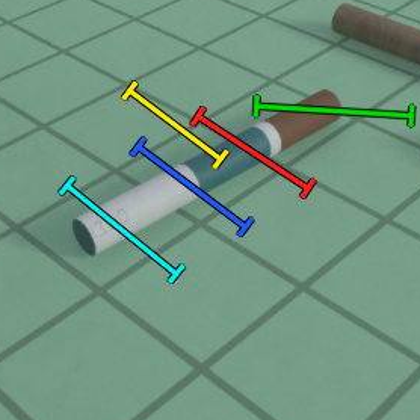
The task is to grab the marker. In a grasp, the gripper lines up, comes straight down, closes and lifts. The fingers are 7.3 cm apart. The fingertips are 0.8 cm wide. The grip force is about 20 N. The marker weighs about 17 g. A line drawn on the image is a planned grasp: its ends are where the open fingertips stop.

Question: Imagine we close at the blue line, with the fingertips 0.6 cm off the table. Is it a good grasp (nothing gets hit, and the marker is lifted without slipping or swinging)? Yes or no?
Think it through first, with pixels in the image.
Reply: Open fingertips: [138, 146] and [245, 227]
Way in: clear.
The fingers overlap it by 1.0 cm from their tips.
Width at the pads: 1.5 cm
Once gripped, the pads press on it head-on.
Weight: about 17 g
Center of mass: [219, 164], 1.8 cm horizontally from the middle of where it's gripped
The pads can hold that.
Answer: Yes
